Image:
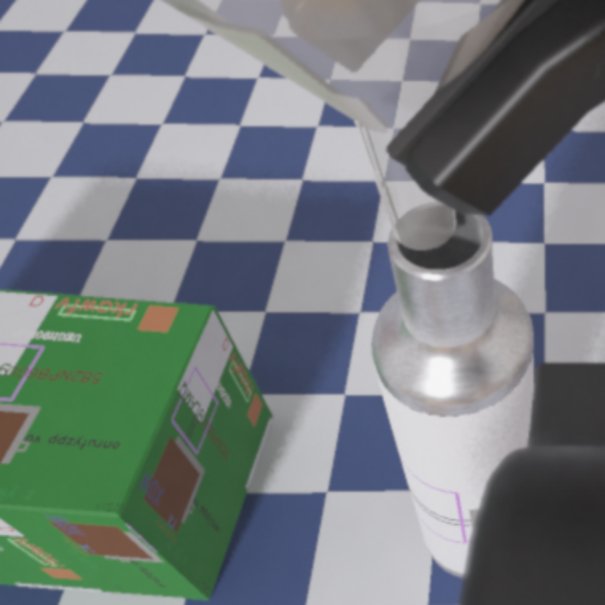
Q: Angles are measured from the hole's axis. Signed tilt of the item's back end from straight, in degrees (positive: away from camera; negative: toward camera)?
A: -3°
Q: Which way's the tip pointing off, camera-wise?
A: Away from the camera.
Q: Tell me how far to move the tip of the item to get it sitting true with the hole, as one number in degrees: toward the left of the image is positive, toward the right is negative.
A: 2°
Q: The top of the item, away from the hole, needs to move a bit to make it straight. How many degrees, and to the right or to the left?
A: 2° to the right
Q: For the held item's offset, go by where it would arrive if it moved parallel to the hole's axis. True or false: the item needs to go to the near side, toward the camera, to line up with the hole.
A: True
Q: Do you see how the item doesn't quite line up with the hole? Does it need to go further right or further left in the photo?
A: It needs to go further right.
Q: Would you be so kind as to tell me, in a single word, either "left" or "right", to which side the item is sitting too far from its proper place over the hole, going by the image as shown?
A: left
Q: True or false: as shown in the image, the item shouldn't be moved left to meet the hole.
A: True
